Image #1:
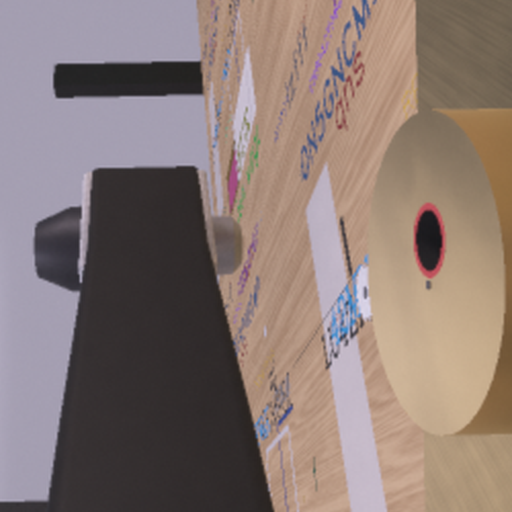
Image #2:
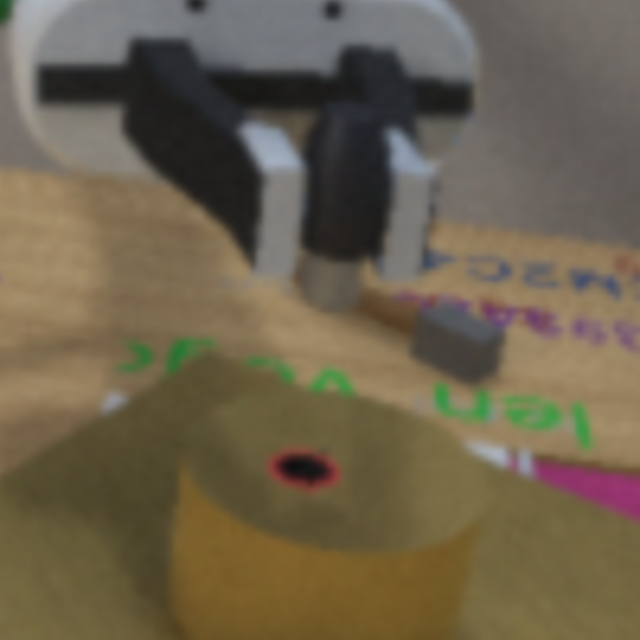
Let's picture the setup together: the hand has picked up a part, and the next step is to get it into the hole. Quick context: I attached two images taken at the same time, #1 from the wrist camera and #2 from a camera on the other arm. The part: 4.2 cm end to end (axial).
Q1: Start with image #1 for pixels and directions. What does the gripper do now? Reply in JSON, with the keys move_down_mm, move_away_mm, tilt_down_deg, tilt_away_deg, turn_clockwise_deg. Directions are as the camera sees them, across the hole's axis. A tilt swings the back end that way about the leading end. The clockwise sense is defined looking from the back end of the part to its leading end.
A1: {"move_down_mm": 0.0, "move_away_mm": -0.2, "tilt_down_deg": 0, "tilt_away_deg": 0, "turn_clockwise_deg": 0}
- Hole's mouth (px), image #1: [428, 240]
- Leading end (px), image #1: [239, 244]
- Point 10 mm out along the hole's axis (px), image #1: [380, 241]
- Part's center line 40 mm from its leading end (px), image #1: [47, 249]
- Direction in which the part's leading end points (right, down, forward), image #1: [1.00, -0.03, 0.01]
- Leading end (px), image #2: [328, 305]
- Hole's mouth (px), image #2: [304, 469]
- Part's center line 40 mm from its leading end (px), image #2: [350, 119]
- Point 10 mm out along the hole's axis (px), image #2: [310, 429]
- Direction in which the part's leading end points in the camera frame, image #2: [-0.01, 0.86, 0.51]
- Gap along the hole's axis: 39.4 mm
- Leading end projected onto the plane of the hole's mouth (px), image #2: [305, 469]
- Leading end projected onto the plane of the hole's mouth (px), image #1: [428, 240]
